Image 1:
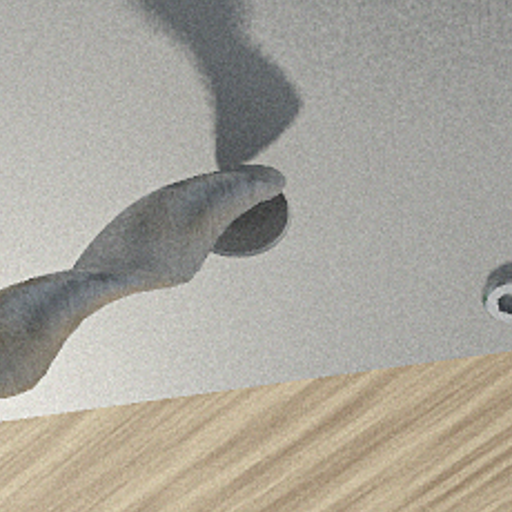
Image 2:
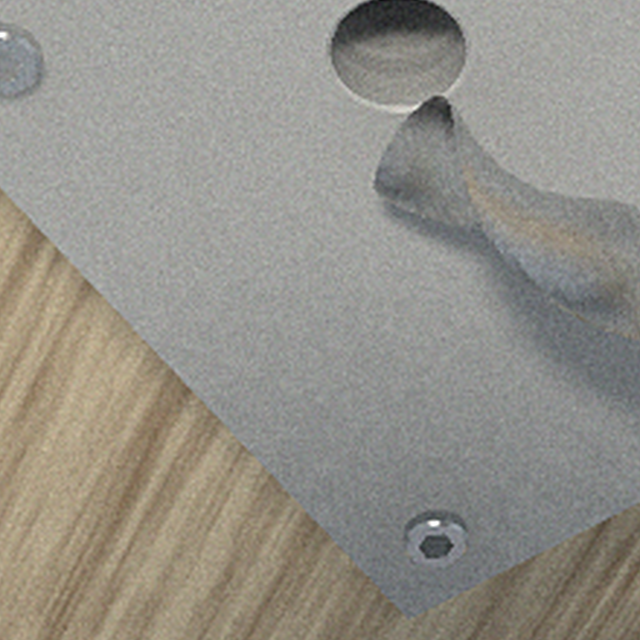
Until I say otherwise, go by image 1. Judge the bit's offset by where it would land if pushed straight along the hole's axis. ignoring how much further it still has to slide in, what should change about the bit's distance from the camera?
make it farther

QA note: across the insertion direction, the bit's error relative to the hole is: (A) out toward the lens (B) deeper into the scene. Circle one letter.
A

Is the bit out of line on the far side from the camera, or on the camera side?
On the camera side, 5 mm.

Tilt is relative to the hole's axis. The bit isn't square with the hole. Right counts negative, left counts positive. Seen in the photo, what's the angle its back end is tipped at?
34°

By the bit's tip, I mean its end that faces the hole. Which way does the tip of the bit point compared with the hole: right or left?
Right

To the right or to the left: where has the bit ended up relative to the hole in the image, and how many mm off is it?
To the right, 1 mm

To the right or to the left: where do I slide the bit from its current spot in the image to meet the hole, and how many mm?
To the left, 1 mm
